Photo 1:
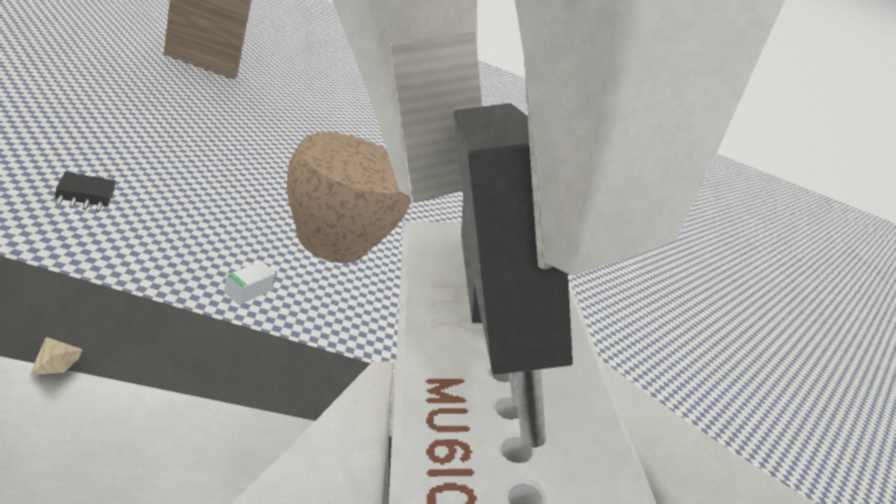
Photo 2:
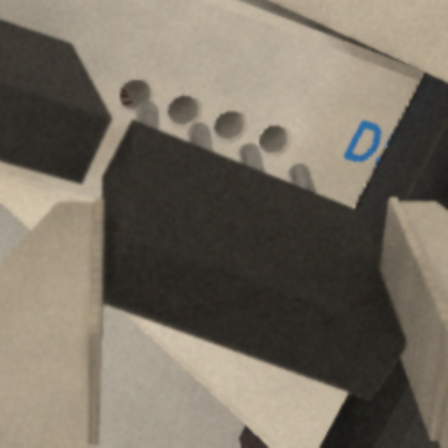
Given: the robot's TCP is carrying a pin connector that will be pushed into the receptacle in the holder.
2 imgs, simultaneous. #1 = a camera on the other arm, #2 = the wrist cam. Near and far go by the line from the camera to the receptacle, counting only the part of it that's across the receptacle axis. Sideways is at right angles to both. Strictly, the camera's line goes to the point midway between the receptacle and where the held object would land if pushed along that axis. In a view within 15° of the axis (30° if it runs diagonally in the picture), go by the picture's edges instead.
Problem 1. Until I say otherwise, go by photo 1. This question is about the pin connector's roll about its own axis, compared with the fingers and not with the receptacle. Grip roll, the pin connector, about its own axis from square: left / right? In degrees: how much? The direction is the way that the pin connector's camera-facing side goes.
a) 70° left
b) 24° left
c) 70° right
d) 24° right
b
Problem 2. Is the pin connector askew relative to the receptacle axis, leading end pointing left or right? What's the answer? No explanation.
Right
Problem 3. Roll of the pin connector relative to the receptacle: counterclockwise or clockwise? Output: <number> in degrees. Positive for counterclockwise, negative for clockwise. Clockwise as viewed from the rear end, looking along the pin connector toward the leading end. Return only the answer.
0
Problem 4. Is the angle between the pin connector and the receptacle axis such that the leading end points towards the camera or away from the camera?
Towards
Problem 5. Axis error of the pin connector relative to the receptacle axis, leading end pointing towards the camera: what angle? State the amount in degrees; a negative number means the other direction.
9
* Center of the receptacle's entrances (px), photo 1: (513, 425)
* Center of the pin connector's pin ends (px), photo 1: (519, 384)
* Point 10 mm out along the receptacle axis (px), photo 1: (519, 377)
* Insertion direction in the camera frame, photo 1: [-0.03, 0.86, 0.52]
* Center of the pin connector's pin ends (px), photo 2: (224, 142)
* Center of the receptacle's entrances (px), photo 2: (207, 118)
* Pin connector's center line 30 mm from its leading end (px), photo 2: (248, 275)
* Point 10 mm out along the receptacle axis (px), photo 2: (229, 149)
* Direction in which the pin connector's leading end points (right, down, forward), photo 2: [-0.05, -0.36, 0.93]
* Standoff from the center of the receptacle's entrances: 8.4 mm
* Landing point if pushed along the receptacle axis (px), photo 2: (205, 117)
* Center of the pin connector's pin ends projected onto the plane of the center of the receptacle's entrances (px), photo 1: (513, 424)
